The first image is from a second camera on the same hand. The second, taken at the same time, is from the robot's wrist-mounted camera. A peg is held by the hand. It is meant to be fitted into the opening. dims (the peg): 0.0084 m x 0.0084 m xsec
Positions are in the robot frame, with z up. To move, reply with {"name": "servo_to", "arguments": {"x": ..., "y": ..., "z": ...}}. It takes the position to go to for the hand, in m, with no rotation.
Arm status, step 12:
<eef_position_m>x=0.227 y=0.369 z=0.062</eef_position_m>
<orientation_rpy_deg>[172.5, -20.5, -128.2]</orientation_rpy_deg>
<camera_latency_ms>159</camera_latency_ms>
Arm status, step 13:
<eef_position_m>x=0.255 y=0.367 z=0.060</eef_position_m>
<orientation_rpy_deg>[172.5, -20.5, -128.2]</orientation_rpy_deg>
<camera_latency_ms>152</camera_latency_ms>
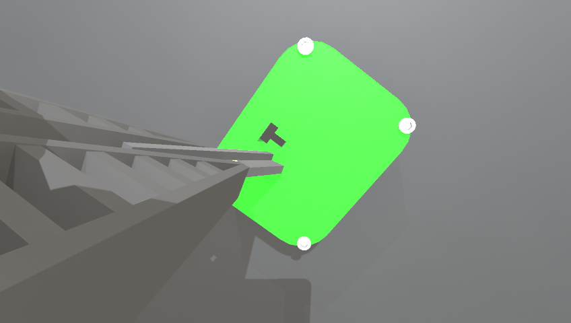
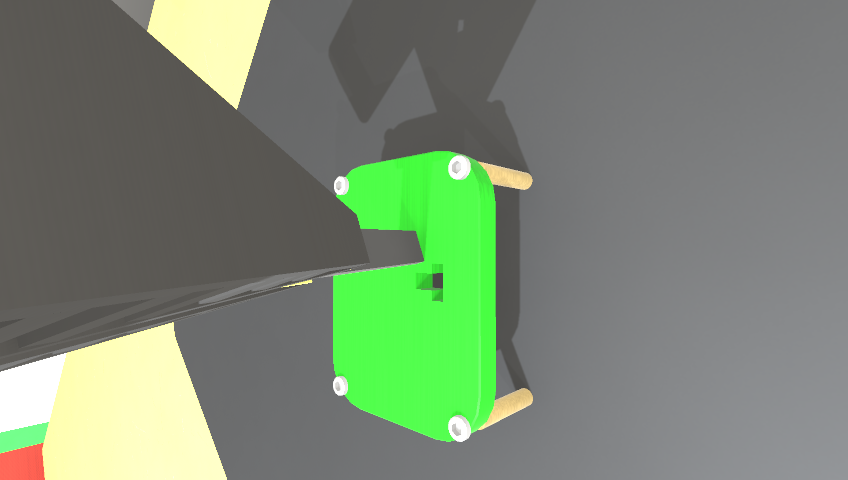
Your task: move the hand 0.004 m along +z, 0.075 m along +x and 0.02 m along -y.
{"name": "servo_to", "arguments": {"x": 0.330, "y": 0.347, "z": 0.064}}
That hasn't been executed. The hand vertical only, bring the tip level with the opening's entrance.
{"name": "servo_to", "arguments": {"x": 0.255, "y": 0.367, "z": 0.058}}
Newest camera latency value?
152 ms
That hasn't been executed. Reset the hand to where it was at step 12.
{"name": "servo_to", "arguments": {"x": 0.227, "y": 0.369, "z": 0.062}}
